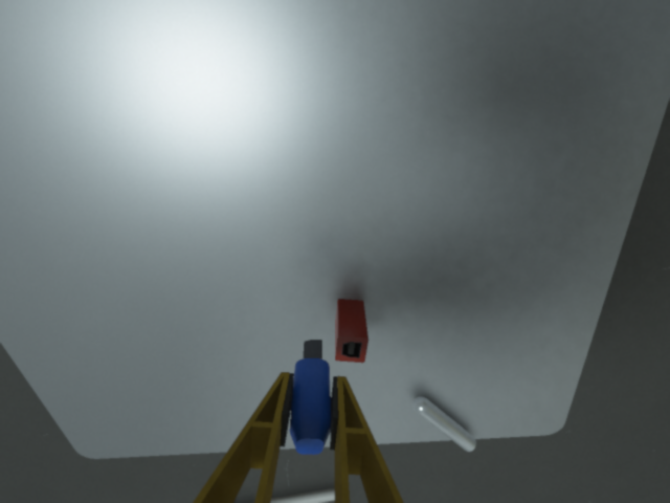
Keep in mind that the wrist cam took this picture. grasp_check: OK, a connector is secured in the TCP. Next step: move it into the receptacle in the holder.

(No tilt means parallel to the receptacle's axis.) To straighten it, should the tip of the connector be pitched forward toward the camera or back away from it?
The tip should be pitched back away from the camera.
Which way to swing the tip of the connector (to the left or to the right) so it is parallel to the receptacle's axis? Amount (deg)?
right, 3°
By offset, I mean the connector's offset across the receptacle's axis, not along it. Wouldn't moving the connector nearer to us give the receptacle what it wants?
No
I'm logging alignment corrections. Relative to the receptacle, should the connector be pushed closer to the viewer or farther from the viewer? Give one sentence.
It should be pushed farther from the viewer.
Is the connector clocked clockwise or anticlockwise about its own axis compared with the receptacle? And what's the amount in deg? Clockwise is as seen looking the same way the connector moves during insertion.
0°
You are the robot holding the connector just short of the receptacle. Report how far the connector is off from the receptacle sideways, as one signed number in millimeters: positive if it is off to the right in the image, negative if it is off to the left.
-16 mm
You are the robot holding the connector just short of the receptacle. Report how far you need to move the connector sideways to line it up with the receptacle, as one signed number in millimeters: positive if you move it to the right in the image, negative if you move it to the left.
+16 mm
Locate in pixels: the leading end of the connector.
[312, 346]
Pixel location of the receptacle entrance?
[351, 349]
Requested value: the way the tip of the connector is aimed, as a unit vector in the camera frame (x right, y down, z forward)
[-0.04, -0.48, 0.87]
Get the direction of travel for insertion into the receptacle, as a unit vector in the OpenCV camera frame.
[0.01, -0.44, 0.90]
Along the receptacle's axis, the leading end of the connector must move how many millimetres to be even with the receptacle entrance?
6 mm
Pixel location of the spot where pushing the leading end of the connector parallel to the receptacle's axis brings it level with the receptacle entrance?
[313, 336]
